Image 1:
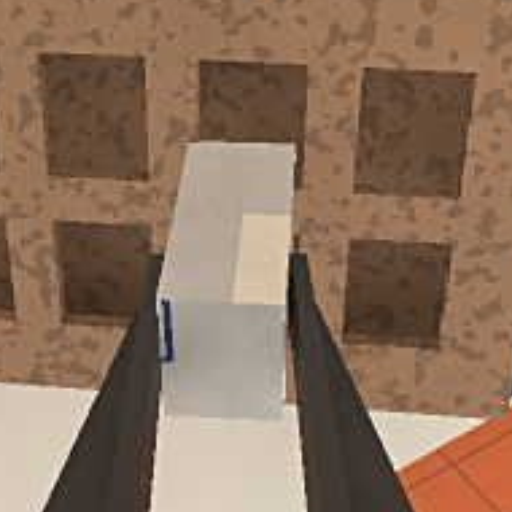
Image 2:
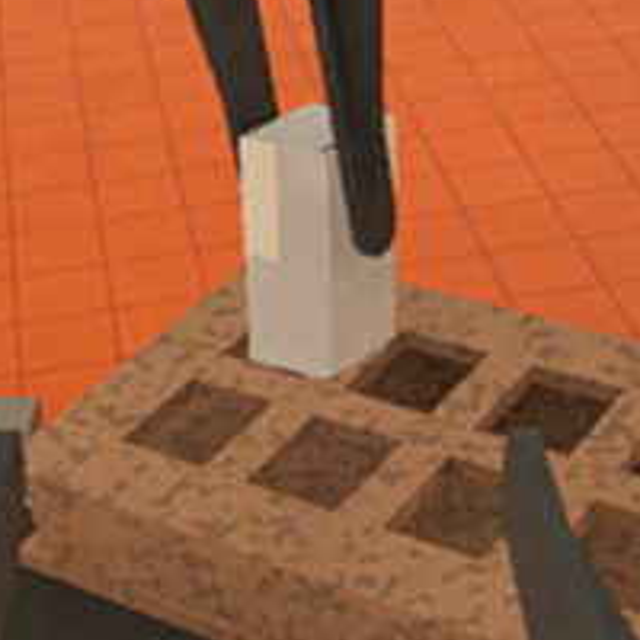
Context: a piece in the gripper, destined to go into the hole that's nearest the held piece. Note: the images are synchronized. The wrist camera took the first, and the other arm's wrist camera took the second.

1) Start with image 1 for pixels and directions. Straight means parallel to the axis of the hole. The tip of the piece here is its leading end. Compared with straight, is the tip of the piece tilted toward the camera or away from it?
The tip is tilted 7° toward the camera.
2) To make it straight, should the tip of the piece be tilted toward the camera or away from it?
The tip should be tilted 7° away from the camera.
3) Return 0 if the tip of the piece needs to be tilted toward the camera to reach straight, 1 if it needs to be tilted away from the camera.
1
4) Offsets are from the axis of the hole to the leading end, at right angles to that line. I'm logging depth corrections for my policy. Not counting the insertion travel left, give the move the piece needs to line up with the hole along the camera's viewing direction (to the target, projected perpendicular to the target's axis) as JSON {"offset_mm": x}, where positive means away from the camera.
{"offset_mm": -3.0}
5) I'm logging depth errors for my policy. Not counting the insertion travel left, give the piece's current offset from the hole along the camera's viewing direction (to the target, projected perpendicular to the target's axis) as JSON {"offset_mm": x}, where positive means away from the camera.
{"offset_mm": 3.0}
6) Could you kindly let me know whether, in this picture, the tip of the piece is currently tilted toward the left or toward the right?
The tip is tilted toward the left.
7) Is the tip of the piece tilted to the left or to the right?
The tip is tilted to the left.
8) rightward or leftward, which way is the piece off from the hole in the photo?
rightward
